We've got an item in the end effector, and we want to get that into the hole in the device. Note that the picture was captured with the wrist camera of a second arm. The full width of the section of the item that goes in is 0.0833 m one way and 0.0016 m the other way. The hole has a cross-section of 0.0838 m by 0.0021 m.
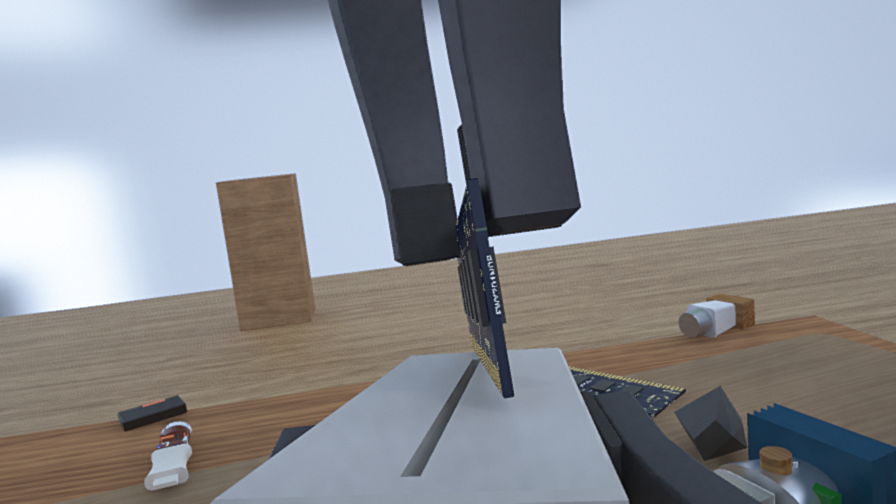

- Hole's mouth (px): (456, 394)
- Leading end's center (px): (486, 363)
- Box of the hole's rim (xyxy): [402, 359, 480, 472]
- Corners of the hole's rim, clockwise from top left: (471, 360), (480, 359), (423, 471), (402, 472)
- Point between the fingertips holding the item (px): (468, 249)
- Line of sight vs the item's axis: 82.9°
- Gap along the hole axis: 1.1 mm
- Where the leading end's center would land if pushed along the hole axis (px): (486, 369)
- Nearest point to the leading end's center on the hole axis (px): (456, 387)
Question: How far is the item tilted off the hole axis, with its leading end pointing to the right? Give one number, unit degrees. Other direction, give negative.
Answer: 5.3
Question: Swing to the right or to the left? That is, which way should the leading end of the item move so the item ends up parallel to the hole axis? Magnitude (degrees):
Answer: Left, 5.3°
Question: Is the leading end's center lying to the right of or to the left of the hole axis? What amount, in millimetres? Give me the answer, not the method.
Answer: Right, 5.8 mm
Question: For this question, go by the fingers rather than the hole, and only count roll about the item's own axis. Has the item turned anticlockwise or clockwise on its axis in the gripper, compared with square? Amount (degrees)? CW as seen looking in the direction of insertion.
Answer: Clockwise, 17.0°
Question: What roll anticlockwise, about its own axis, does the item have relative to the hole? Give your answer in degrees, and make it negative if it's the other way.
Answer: 8.2
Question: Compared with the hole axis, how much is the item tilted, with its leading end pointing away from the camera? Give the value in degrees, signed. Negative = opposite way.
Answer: -1.0
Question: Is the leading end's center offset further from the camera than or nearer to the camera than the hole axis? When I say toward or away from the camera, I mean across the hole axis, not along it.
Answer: Further
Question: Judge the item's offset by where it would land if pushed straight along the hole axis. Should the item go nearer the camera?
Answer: Yes
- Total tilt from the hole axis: 5.4°
